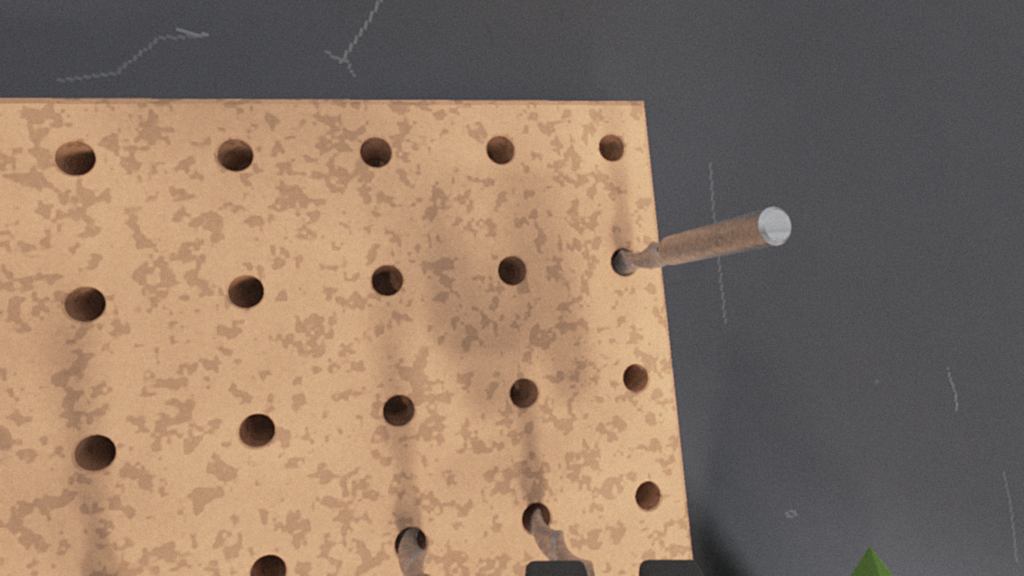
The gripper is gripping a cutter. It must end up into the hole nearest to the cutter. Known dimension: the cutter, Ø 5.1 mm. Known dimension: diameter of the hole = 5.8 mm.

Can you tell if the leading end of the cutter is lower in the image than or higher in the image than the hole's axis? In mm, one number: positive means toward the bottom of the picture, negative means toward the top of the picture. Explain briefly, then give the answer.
Leading end at [535, 521], hole at [536, 518]
Gap along the axis ≈ 0.2 mm
Pushed straight in, it lands at [535, 521]
Its miss has a component of 2.9 px toward the bottom of the picture
Scale that way ≈ 5.37 px/mm
Offset = 2.9 / 5.37 = 0.5 mm
So: 0.5
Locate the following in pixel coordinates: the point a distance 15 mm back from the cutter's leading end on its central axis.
[562, 553]
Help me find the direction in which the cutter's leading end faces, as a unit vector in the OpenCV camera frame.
[-0.25, 0.06, 0.97]
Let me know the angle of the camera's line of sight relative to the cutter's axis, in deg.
25 deg
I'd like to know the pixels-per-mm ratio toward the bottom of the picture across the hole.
5.4
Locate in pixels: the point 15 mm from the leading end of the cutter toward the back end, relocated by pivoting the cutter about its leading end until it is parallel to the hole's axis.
[562, 553]
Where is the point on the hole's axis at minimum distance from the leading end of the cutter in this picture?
[537, 518]
